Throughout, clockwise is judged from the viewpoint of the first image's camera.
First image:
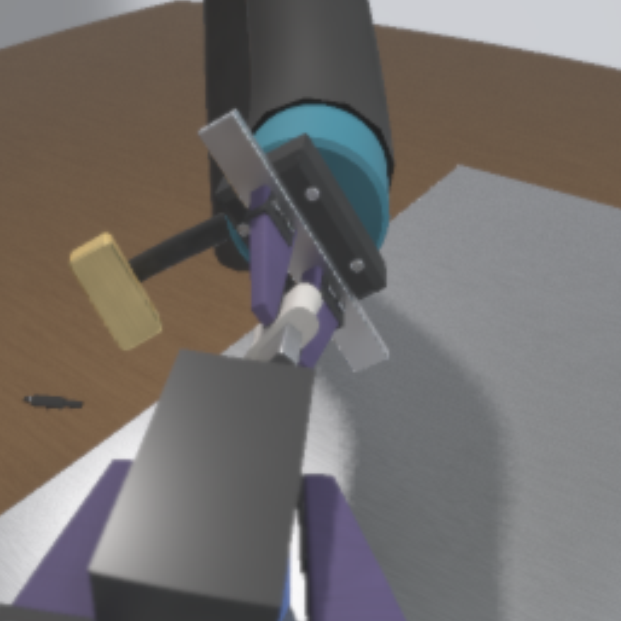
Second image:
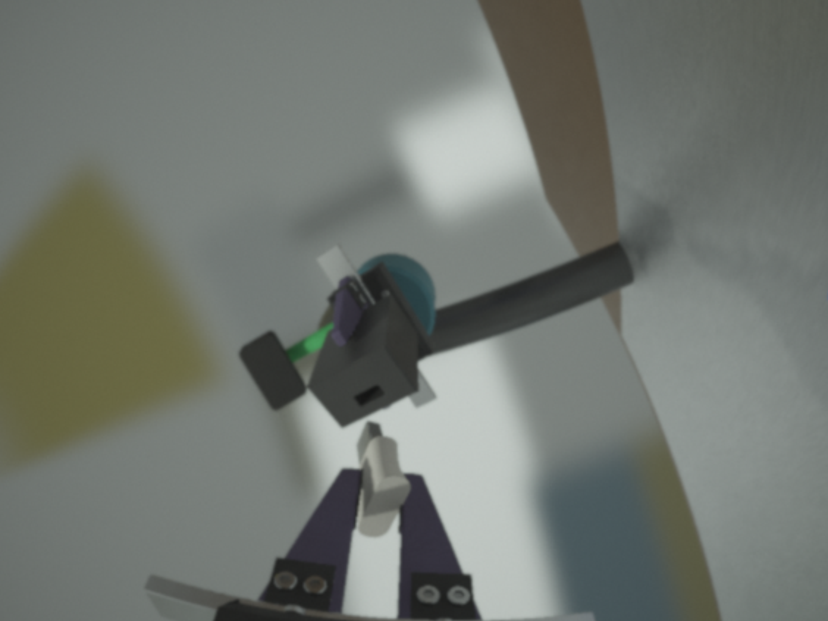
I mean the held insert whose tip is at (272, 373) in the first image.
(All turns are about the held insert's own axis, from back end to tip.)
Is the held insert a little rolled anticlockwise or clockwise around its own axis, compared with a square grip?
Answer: Anticlockwise
